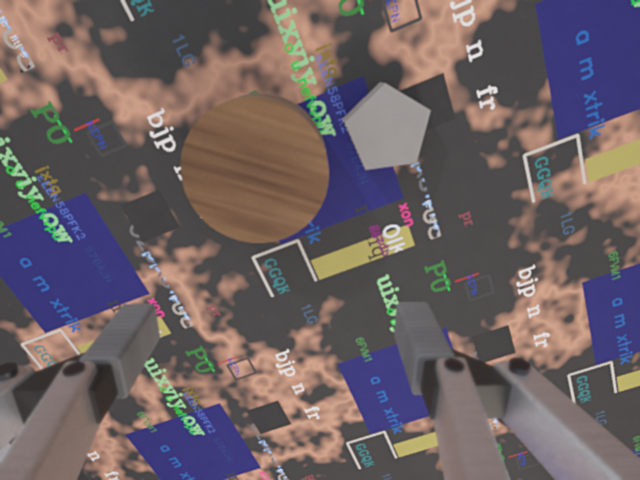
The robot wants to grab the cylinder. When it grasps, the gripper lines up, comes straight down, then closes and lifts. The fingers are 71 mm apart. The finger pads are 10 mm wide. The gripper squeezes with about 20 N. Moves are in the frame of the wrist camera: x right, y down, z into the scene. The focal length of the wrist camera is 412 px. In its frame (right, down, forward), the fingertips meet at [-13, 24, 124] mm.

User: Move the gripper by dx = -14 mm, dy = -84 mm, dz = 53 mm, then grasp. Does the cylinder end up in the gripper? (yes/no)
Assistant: no
